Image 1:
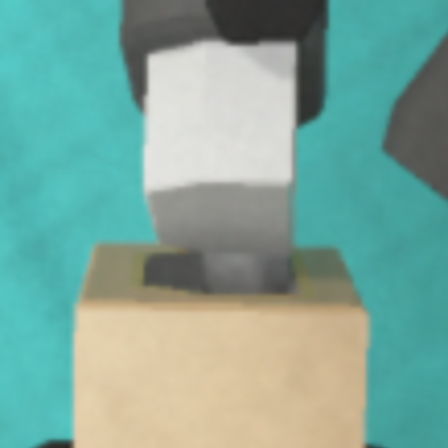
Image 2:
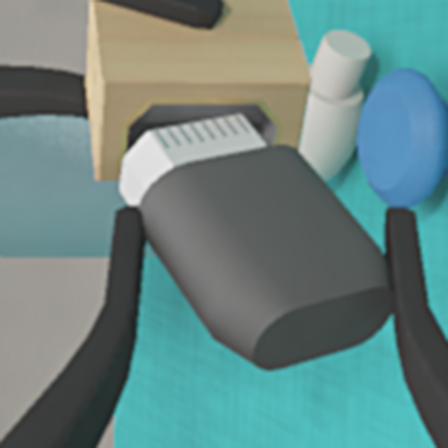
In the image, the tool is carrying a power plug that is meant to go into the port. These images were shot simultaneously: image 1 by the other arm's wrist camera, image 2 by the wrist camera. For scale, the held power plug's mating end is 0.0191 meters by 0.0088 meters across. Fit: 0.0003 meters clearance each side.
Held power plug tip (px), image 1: (220, 221)
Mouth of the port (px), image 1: (219, 271)
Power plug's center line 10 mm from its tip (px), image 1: (226, 63)
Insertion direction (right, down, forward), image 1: [-0.02, 0.98, 0.21]
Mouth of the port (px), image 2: (202, 132)
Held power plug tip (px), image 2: (189, 148)
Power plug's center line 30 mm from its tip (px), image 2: (306, 303)
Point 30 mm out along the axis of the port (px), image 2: (234, 292)
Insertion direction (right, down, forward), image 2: [-0.14, -0.66, 0.74]
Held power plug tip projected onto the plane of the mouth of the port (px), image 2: (186, 132)
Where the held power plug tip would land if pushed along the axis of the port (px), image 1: (219, 276)
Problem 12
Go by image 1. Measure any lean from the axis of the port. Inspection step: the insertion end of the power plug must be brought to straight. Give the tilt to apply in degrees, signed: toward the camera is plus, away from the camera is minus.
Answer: -20°
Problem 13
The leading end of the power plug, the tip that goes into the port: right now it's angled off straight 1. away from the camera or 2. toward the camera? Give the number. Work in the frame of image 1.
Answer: 2
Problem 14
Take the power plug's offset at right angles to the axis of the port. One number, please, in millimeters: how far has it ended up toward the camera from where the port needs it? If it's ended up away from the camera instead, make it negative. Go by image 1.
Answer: +2.1 mm
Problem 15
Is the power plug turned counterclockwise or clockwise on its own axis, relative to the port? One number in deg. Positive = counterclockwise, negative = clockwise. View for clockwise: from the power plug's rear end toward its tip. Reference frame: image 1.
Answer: -3
